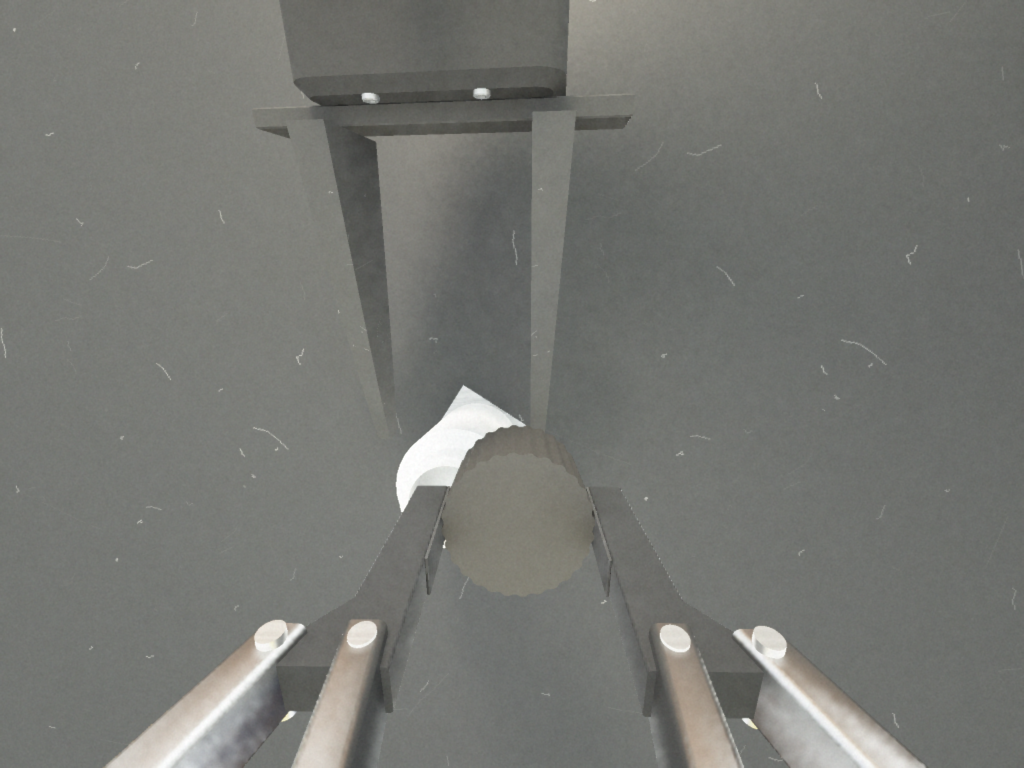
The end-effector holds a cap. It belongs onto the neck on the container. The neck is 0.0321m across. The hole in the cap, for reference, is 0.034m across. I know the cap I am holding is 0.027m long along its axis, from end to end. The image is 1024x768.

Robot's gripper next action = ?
Tilt the cap's tail end 3° toward the camera, pivoting on its leading end. Move the cap 21 mm left and 15 mm away from the camera. Then push it straight on.

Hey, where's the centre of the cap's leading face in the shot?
(518, 483)

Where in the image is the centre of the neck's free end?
(446, 503)

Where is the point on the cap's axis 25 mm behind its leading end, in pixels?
(517, 522)

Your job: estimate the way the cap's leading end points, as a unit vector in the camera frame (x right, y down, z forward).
[0.02, -0.15, 0.99]

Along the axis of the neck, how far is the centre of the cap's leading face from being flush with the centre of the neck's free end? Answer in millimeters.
4 mm

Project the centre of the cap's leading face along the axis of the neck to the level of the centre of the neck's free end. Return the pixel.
(518, 479)
